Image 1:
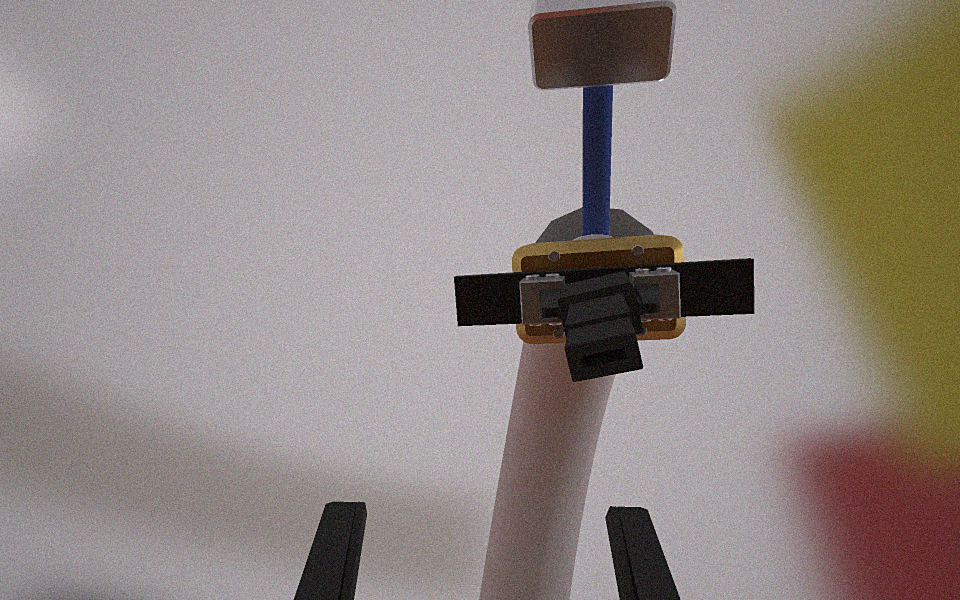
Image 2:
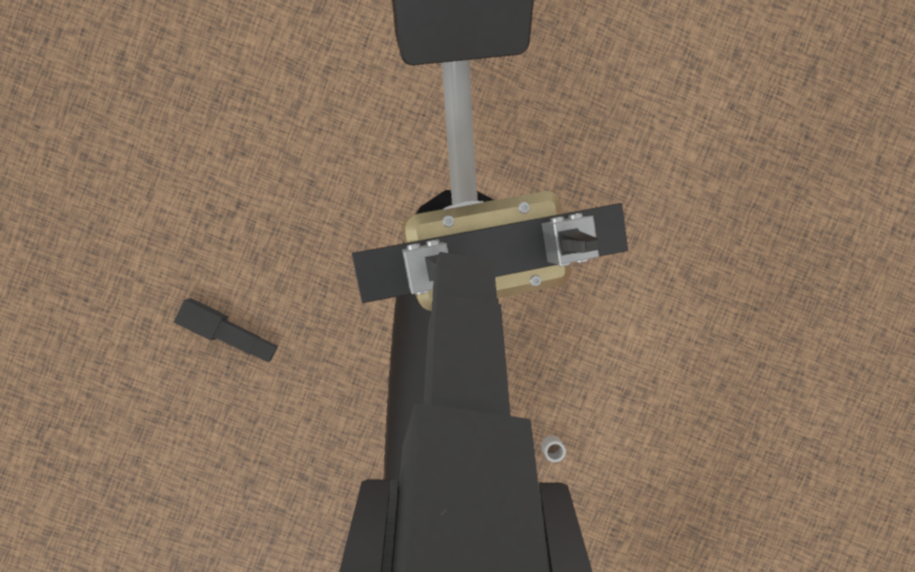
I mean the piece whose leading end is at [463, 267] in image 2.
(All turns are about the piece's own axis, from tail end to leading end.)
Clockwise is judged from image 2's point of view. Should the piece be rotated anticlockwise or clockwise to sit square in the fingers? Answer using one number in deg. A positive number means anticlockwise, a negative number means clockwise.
+10
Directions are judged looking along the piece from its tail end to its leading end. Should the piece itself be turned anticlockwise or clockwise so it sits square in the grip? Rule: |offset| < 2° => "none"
Anticlockwise
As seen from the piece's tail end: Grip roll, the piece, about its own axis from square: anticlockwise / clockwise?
Clockwise
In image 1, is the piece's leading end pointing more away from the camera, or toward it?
Toward
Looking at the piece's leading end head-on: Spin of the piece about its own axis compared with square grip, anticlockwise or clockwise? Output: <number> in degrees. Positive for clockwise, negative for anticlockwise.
-10
